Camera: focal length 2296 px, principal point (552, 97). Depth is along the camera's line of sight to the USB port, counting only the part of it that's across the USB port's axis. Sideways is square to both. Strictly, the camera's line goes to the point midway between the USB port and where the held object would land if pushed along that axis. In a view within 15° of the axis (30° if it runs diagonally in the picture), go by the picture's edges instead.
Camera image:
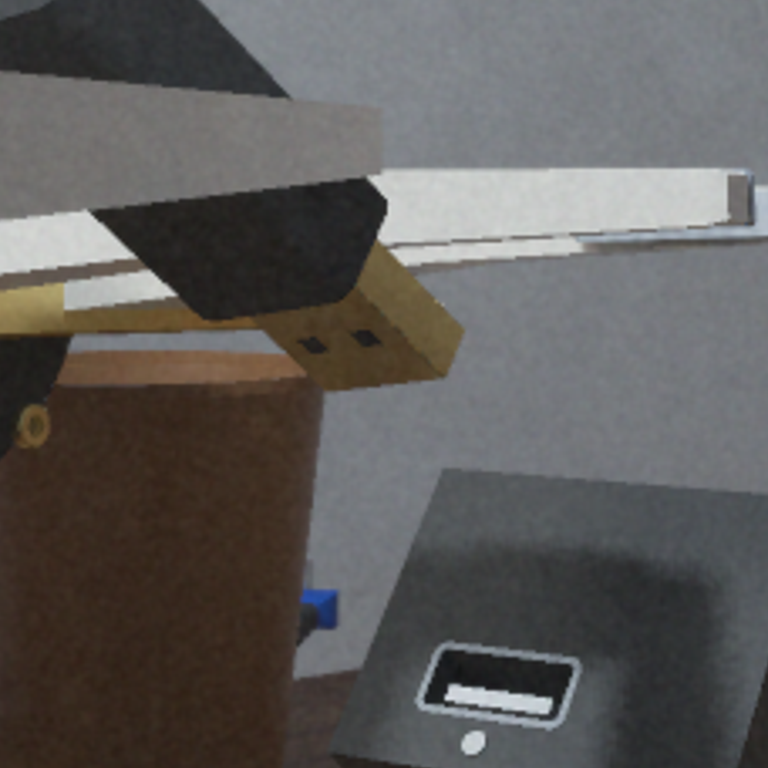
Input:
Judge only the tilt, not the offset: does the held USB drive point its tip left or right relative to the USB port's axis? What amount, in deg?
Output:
7° right
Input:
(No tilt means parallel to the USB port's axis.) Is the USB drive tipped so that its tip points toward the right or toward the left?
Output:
Its tip points toward the right.
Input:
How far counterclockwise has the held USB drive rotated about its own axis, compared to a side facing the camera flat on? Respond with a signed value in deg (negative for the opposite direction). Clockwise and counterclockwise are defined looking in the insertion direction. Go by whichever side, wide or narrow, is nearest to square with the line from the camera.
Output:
36
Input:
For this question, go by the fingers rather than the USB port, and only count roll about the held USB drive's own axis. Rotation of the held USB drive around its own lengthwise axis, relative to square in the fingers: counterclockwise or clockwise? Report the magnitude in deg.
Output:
0°
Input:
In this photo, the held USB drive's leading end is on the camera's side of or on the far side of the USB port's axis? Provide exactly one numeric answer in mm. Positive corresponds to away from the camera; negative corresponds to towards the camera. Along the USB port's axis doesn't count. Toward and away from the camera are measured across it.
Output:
5.3
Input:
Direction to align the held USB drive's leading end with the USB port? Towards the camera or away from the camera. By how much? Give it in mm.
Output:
5.3 mm towards
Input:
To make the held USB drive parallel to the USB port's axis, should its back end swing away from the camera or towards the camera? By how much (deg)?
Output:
10° towards
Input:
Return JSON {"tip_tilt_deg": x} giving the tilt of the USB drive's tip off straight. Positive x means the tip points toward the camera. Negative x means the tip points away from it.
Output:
{"tip_tilt_deg": 10}
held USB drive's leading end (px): (396, 363)
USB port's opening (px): (498, 684)
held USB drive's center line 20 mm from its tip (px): (227, 193)
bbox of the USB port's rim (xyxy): [421, 648, 576, 722]
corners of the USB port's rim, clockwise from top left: (442, 648), (576, 665), (556, 722), (421, 703)
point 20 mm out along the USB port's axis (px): (391, 552)
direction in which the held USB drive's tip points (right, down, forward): [0.55, 0.65, 0.53]
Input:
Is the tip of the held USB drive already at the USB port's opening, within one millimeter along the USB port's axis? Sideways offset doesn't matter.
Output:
no
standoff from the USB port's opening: 30.0 mm
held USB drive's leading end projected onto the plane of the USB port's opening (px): (551, 575)
